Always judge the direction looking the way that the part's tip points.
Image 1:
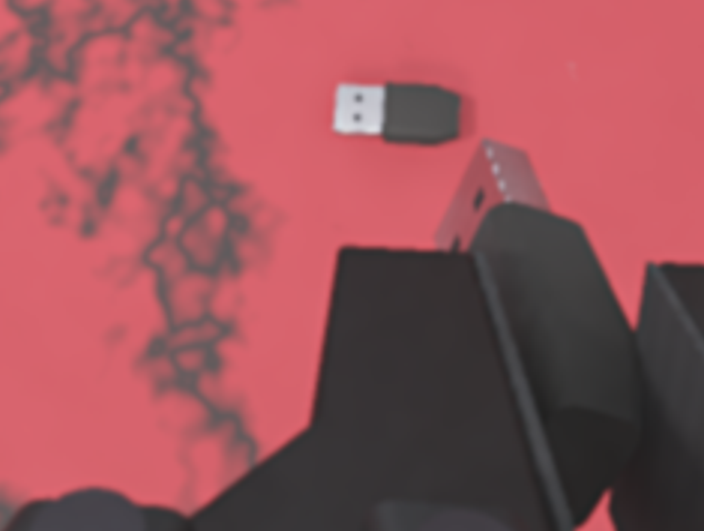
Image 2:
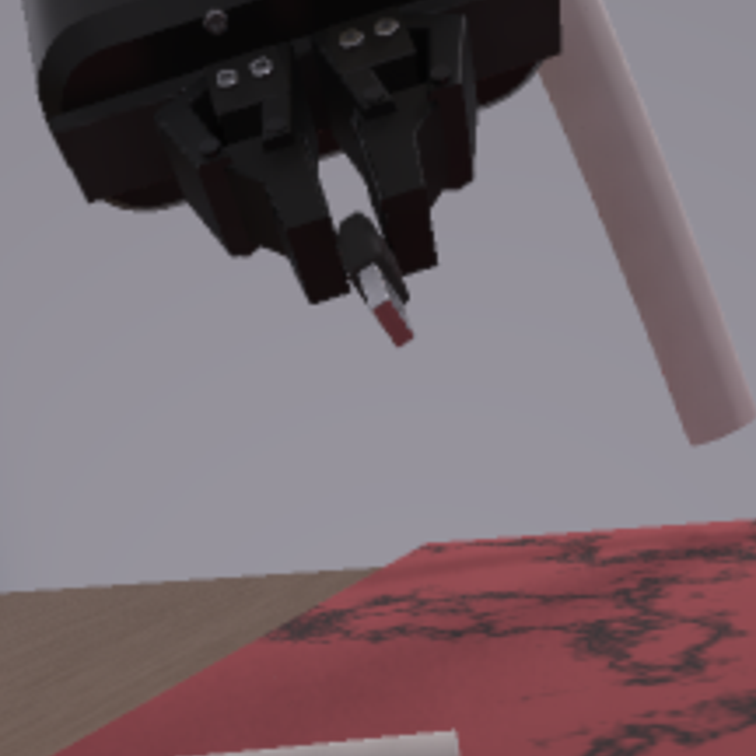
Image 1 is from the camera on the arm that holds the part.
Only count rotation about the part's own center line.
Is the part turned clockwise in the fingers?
Yes
